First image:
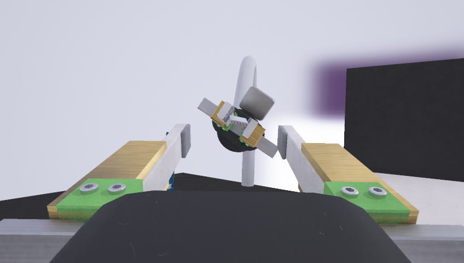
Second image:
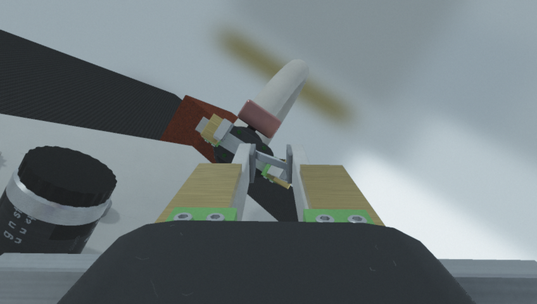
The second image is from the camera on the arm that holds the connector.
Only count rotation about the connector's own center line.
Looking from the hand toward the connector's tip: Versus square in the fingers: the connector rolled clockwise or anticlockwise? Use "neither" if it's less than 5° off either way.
clockwise
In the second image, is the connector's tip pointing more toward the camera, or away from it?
away
